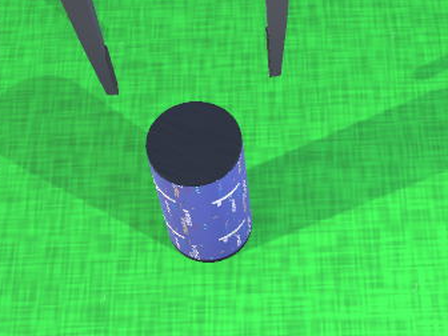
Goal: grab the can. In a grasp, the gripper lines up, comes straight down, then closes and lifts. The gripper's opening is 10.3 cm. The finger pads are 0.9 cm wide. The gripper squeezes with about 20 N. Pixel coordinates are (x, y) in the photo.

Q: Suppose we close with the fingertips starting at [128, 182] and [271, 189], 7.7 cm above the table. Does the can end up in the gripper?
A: Yes
